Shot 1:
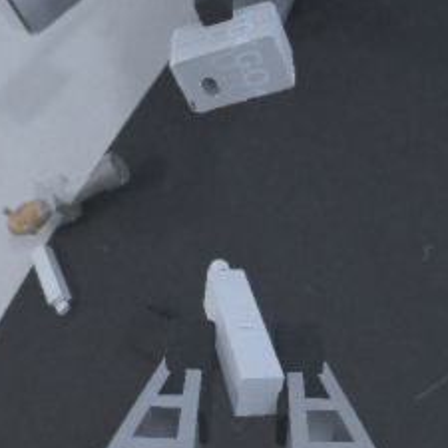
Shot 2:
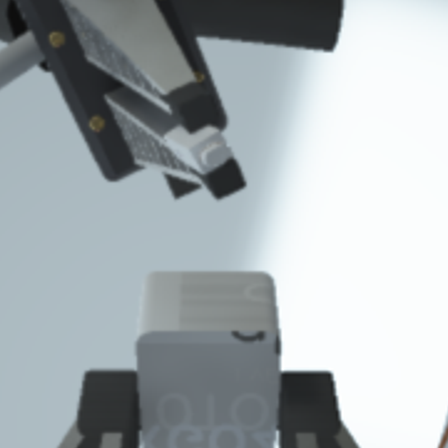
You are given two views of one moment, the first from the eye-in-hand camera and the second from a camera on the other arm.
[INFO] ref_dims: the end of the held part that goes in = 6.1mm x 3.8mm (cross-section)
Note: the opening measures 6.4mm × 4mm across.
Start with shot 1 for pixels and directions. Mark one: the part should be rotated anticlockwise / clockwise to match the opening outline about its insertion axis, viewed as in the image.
anticlockwise
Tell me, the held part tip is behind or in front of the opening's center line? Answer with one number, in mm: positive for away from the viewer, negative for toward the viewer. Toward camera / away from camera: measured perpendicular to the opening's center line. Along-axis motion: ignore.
-1.0
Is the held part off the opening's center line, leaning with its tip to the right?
No
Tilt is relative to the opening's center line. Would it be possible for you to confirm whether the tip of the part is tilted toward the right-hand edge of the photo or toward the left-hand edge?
It is tilted toward the left-hand edge.
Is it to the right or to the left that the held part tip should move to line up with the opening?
Left
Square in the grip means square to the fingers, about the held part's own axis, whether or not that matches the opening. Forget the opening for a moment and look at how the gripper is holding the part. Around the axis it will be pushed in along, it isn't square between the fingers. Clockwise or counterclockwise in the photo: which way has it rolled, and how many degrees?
clockwise, 7 degrees
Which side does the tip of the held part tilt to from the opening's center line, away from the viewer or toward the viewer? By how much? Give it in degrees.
19° away
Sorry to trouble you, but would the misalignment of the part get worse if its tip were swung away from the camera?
Yes
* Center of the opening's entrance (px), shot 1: [210, 87]
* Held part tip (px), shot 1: [218, 271]
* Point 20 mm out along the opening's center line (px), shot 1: [208, 136]
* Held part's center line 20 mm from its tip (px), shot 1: [238, 333]
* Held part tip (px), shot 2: [217, 155]
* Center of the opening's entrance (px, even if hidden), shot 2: [220, 309]
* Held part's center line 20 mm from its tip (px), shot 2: [197, 145]
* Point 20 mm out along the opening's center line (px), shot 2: [219, 243]
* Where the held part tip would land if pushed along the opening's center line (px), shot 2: [221, 325]
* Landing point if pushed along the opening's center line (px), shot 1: [220, 85]
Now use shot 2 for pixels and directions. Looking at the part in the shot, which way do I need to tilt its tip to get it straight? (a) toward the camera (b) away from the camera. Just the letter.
b
